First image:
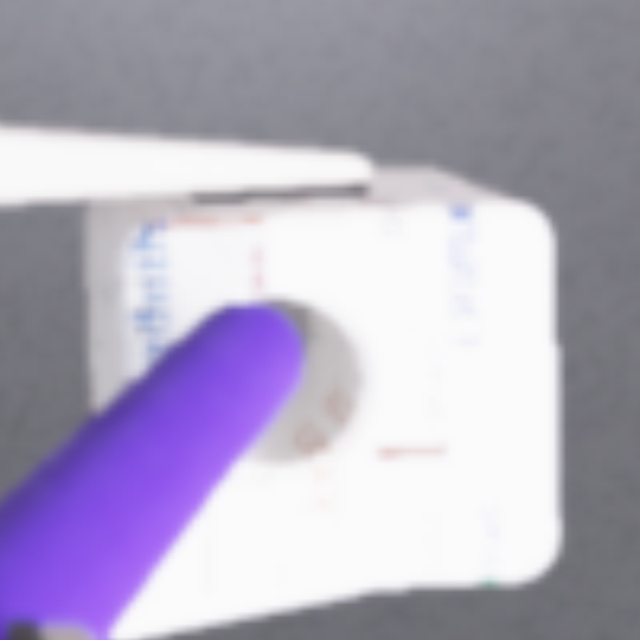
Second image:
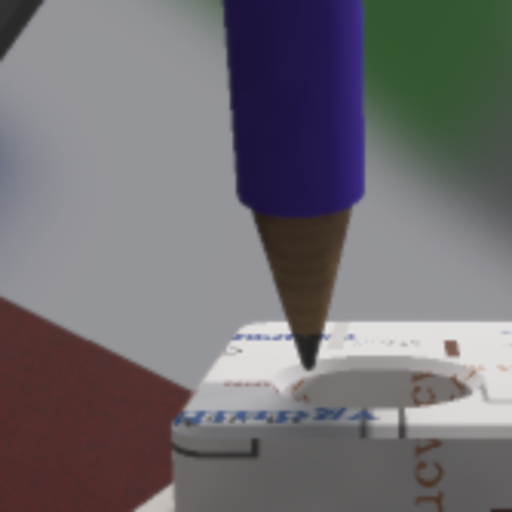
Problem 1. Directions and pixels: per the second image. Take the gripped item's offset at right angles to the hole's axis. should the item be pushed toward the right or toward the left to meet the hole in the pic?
toward the right
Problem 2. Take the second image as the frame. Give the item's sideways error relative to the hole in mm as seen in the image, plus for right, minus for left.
-6.9 mm
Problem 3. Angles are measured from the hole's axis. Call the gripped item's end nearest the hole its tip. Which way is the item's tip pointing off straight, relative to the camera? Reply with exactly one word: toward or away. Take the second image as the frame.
away
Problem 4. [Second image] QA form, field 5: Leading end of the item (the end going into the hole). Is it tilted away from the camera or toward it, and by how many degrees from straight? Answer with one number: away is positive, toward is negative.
18.4°
